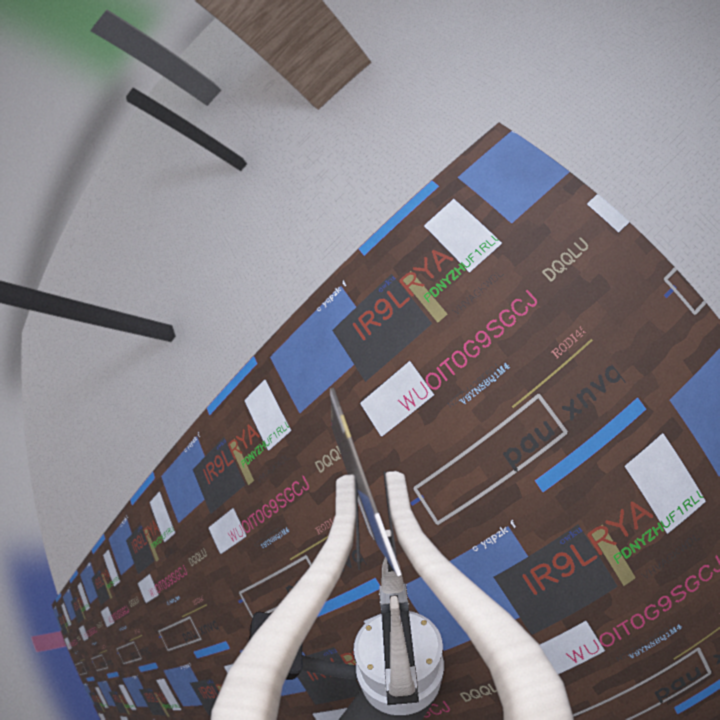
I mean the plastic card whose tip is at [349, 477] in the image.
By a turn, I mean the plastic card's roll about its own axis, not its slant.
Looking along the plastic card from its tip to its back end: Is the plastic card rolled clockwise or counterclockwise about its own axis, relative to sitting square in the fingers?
clockwise
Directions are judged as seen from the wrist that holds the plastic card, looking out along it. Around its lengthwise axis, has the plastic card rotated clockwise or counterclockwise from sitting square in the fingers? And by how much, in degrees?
counterclockwise, 15°
